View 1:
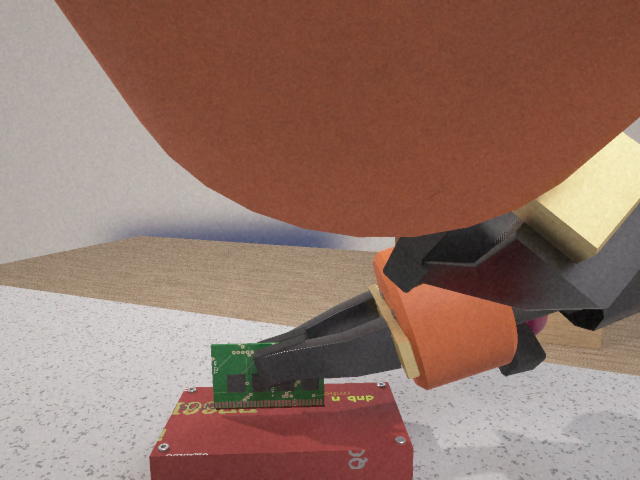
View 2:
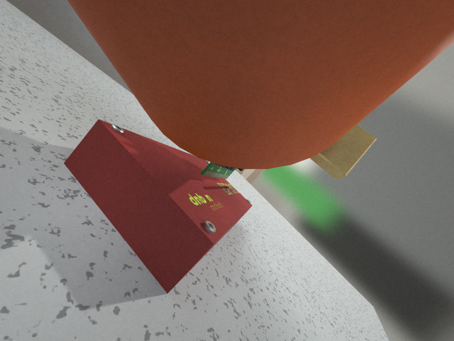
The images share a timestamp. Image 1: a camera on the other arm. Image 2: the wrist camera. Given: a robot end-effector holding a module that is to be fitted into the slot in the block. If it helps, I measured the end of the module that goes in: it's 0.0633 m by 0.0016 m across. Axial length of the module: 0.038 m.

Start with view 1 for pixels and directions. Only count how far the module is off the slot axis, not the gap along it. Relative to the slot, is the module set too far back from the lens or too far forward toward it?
Too far forward toward the lens, 6.8 mm.
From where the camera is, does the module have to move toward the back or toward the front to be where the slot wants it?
back
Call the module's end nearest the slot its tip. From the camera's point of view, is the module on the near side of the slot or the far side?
The near side.
